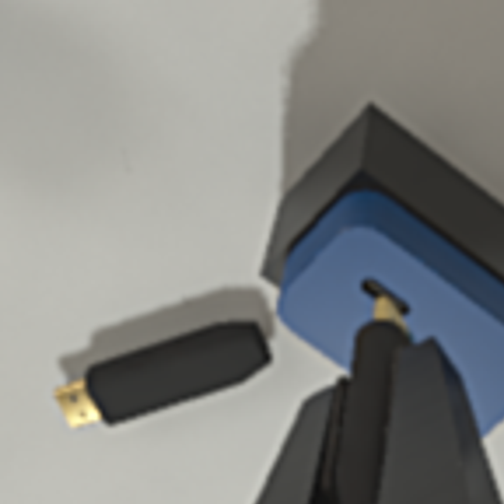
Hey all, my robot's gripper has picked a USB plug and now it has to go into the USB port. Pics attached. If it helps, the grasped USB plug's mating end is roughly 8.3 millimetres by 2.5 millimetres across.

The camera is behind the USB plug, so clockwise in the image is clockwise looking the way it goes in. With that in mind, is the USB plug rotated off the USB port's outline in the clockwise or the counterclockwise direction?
It's rotated off in the clockwise direction.
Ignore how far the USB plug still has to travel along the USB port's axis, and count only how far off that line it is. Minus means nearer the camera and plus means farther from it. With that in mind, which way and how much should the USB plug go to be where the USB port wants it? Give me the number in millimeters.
+3.5 mm
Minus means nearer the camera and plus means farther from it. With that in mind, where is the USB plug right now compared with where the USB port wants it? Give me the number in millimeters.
-3.5 mm
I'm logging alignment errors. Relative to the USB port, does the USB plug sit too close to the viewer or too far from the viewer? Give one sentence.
It sits too close to the viewer.
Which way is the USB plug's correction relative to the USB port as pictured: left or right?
Left
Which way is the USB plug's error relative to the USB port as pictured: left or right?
Right
